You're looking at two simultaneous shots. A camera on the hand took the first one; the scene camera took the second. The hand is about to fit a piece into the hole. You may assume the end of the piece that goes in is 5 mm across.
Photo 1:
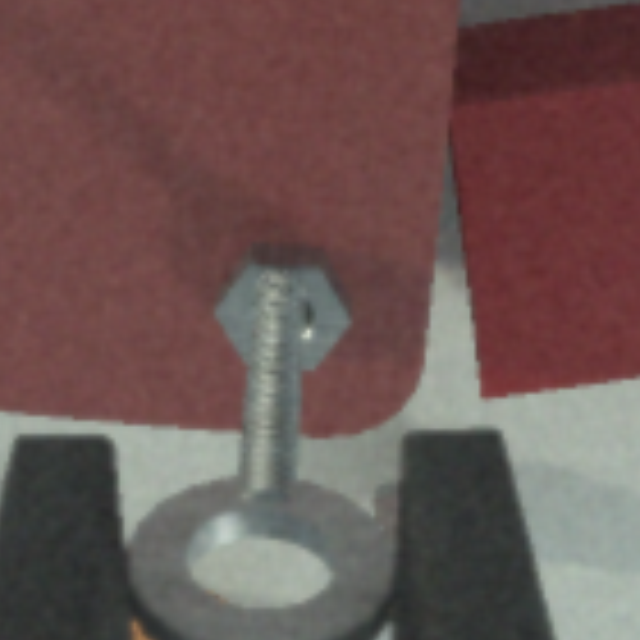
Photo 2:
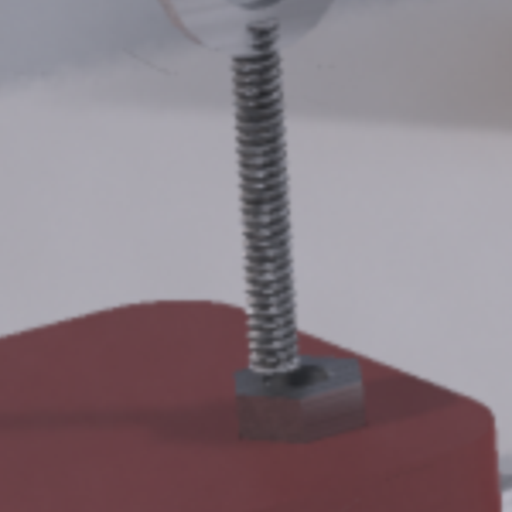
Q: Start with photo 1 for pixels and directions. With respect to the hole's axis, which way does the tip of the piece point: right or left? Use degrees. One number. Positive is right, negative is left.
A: -1
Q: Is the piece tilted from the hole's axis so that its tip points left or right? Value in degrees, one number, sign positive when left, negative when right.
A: 1
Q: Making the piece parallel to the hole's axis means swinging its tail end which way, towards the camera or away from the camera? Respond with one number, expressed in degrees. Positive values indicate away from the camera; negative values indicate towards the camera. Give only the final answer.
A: -1
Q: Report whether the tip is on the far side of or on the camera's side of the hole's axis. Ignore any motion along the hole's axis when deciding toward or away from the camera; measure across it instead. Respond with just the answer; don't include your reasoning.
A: camera's side
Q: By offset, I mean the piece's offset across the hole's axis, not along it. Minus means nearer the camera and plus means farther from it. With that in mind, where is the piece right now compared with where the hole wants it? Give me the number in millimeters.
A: -4 mm
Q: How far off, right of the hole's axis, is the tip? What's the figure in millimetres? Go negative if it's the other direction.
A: -1
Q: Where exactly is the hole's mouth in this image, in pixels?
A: (282, 317)
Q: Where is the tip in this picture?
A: (280, 287)
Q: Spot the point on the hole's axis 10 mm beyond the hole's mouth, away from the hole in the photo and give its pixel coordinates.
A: (276, 371)
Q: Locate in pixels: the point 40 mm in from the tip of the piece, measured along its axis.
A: (262, 557)
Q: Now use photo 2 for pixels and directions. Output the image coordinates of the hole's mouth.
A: (297, 376)
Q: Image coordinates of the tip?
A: (274, 366)
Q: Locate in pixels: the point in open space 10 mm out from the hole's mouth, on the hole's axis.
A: (288, 277)
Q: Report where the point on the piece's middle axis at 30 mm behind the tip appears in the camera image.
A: (256, 68)
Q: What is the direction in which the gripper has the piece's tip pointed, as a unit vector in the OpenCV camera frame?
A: [0.05, 0.96, 0.26]
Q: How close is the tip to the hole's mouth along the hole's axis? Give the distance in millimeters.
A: 0 mm
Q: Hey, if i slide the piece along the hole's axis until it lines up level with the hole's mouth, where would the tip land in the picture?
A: (274, 369)
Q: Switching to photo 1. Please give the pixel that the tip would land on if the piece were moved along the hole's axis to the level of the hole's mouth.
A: (281, 286)
